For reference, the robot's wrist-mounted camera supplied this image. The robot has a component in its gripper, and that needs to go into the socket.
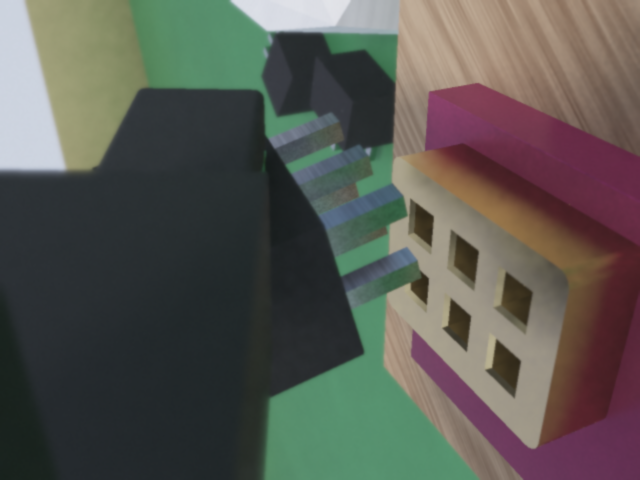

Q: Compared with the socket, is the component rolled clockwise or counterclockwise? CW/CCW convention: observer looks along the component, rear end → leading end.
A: clockwise
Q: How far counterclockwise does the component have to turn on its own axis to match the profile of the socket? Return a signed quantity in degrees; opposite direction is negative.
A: +4
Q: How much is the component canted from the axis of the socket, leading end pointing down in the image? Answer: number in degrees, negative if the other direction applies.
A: -9
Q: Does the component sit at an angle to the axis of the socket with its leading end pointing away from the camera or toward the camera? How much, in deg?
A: 15° toward
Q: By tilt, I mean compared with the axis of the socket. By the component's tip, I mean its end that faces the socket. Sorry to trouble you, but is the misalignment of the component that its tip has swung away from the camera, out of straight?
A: No
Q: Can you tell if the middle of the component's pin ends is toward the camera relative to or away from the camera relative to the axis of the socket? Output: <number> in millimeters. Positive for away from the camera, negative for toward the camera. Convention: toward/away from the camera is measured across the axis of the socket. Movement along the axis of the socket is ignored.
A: 0
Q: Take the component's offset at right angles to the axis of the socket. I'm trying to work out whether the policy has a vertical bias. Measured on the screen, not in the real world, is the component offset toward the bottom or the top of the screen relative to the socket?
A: Top
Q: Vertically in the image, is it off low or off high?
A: High
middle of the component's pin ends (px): (374, 190)
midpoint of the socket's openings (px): (459, 291)
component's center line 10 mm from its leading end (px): (315, 216)
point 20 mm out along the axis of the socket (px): (347, 325)
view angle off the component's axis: 78°
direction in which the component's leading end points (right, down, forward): [0.91, -0.40, 0.12]
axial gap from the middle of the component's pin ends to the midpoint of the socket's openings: 10 mm
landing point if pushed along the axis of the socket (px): (426, 178)
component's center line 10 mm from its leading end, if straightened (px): (316, 204)
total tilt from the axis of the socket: 17°
